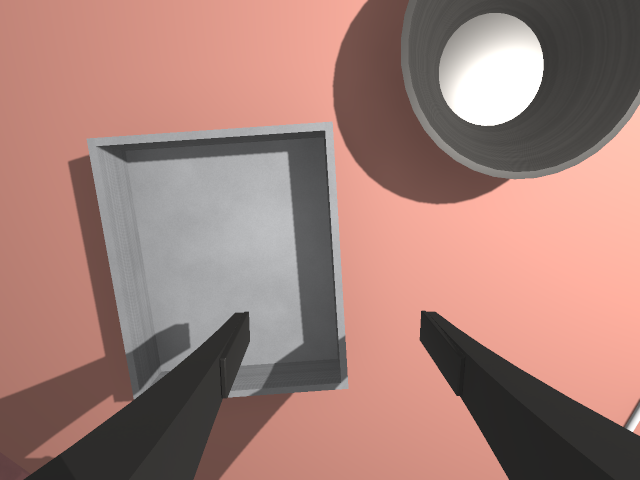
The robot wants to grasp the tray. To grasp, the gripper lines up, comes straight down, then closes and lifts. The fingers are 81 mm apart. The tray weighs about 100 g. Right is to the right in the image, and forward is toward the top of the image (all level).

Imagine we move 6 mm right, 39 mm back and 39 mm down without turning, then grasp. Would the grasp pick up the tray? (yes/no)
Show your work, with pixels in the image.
Open fingertips: (274, 359) and (407, 358)
Their height above the table: 17 mm
Way in: clear.
The fingers overlap it by 13 mm from their tips.
Width at the pads: 4 mm
Once gripped, the pads press on it head-on.
Weight: about 100 g
Center of mass: (235, 263), 86 mm horizontally from the middle of where it's gripped
The pads can hold that.
Answer: yes

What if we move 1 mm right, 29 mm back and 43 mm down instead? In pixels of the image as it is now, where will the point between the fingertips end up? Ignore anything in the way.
(332, 340)

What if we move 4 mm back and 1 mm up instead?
(335, 333)
